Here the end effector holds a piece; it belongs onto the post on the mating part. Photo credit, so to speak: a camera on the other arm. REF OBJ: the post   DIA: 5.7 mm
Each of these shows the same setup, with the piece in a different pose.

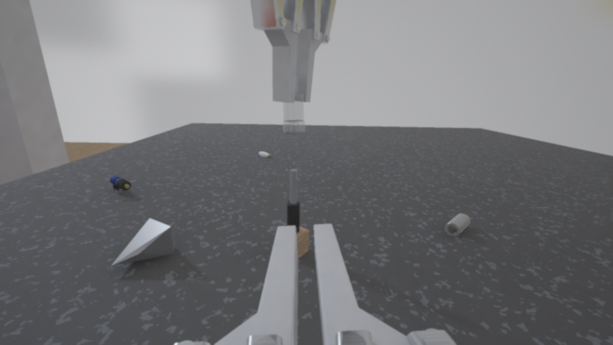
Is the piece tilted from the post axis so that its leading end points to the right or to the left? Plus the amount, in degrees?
right, 2.9 deg

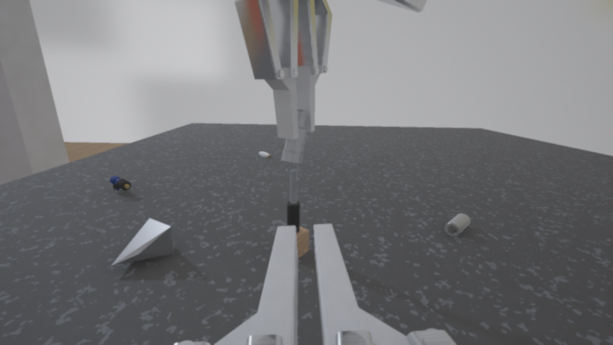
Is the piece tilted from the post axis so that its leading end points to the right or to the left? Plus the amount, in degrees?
left, 10.2 deg

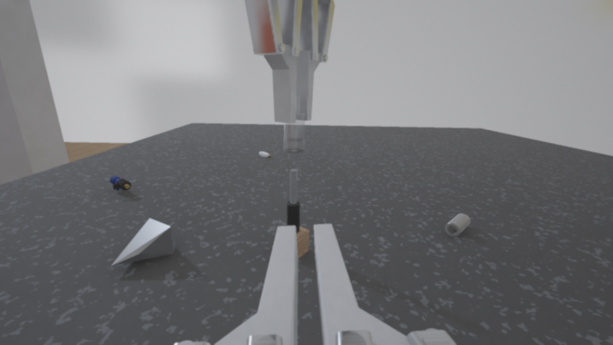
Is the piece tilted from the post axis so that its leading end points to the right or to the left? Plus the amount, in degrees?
0.0 deg

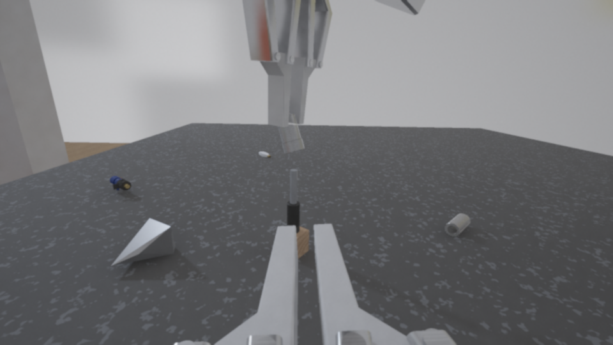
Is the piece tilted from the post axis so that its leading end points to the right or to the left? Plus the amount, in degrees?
right, 16.2 deg

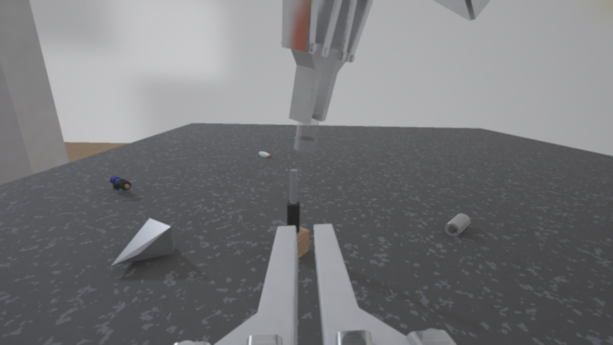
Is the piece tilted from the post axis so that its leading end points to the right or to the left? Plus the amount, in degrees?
left, 5.8 deg
